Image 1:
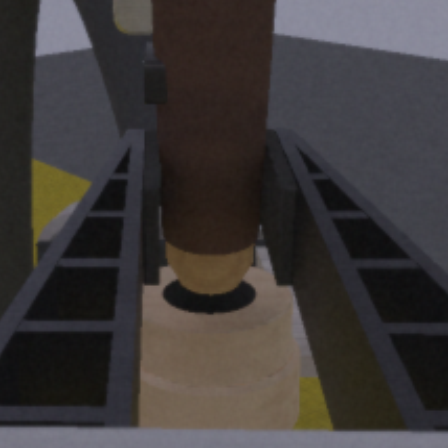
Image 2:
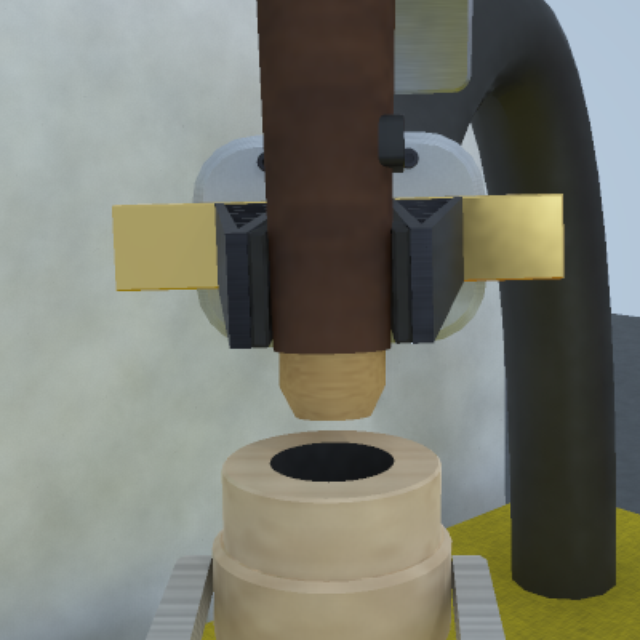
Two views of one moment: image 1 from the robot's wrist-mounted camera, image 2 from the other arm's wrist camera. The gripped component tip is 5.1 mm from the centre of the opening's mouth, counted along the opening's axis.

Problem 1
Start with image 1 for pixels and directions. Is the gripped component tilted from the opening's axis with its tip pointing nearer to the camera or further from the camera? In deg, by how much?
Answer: 7° further
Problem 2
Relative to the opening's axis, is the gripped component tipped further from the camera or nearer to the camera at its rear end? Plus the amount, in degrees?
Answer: 7° nearer
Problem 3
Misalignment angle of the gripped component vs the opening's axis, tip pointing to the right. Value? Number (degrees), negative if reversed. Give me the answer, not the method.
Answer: -1
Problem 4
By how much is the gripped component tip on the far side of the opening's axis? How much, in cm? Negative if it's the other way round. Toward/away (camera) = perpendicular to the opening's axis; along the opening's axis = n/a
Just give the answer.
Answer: -0.46
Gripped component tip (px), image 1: (209, 277)
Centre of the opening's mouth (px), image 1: (209, 293)
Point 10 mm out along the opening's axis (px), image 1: (208, 242)
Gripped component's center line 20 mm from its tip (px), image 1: (210, 175)
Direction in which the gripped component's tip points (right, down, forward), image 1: [0.03, 0.91, 0.41]
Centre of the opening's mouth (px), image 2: (332, 460)
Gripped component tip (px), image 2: (333, 415)
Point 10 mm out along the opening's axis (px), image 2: (331, 389)
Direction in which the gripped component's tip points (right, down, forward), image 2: [0.02, 1.00, 0.00]
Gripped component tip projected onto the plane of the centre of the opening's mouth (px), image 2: (333, 450)
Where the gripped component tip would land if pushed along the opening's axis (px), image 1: (209, 304)
